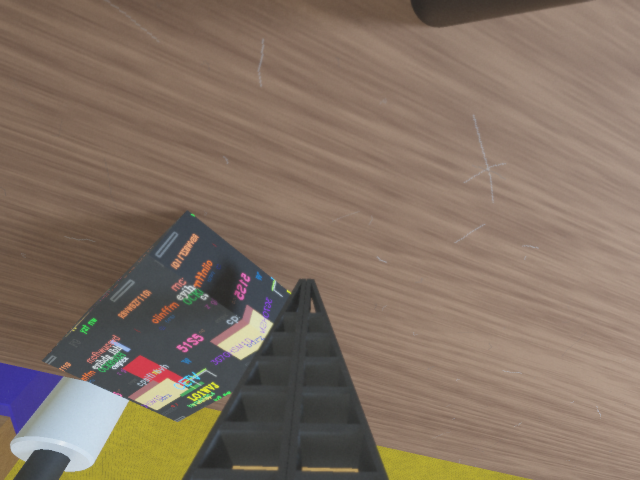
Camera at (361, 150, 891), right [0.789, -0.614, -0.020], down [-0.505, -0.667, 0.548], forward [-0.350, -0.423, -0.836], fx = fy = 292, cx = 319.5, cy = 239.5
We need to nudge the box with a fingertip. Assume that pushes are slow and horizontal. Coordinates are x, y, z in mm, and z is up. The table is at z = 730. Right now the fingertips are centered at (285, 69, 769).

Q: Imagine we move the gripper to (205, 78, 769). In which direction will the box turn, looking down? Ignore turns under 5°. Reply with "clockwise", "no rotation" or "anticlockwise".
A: no rotation

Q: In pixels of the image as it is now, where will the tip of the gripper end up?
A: (200, 333)

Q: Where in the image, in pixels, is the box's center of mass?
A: (181, 329)

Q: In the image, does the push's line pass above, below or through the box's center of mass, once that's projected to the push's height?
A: Through it

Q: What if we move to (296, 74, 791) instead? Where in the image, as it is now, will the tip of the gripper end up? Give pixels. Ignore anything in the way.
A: (315, 300)

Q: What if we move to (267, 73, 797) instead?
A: (270, 336)

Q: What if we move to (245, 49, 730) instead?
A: (284, 290)
